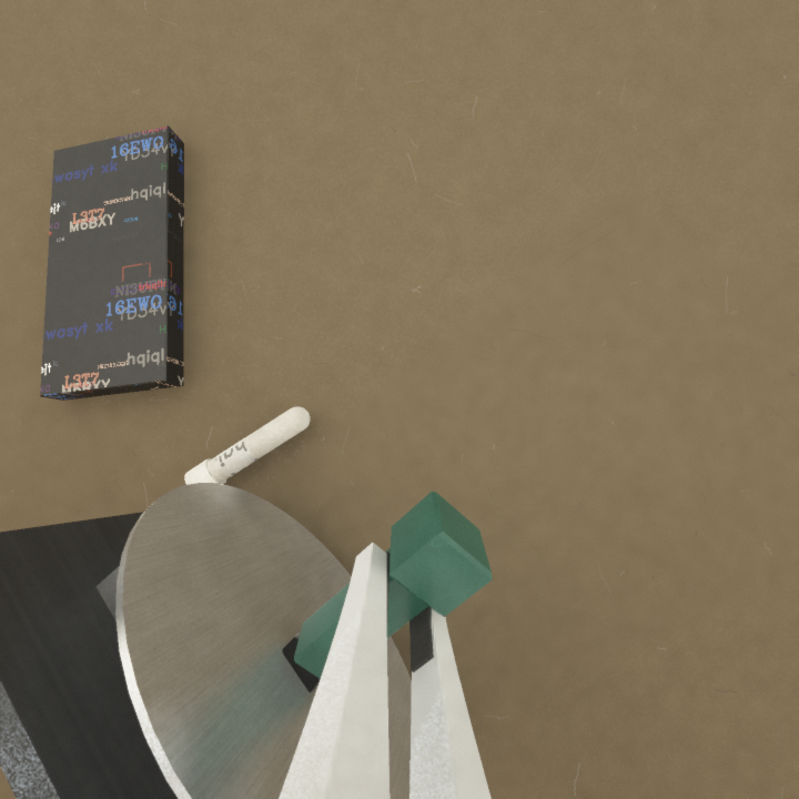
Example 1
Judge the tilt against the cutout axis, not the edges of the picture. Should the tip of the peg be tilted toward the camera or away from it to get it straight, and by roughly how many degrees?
Toward the camera, 13°
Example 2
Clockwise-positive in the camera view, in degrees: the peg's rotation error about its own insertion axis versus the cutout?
-27°
